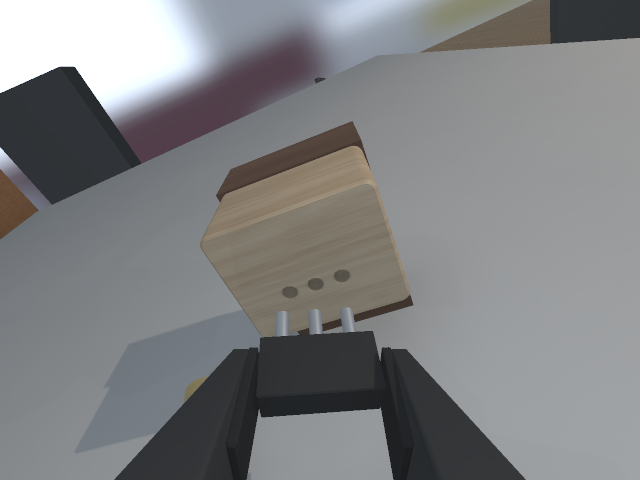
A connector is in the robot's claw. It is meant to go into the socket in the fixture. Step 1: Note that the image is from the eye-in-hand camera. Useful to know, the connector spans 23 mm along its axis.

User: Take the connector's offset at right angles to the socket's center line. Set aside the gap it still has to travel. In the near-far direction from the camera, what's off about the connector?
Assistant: It's too near the camera.
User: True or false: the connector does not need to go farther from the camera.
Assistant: False
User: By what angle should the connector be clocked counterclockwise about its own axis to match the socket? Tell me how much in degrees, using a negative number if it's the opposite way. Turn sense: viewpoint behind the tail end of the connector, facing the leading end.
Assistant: 21
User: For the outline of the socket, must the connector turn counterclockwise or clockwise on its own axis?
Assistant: Counterclockwise
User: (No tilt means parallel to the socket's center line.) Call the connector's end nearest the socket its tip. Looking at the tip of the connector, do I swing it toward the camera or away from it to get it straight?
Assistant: Away
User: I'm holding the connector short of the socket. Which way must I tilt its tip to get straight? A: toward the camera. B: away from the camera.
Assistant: B
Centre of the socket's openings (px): (315, 285)
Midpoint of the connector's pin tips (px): (314, 313)
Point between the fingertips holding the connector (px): (319, 367)
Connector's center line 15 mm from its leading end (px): (318, 368)
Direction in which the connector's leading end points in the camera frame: [-0.08, -0.63, 0.77]
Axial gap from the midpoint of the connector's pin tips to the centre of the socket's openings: 12.9 mm
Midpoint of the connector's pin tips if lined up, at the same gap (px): (316, 318)
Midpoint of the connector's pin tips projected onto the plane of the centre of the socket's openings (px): (314, 280)
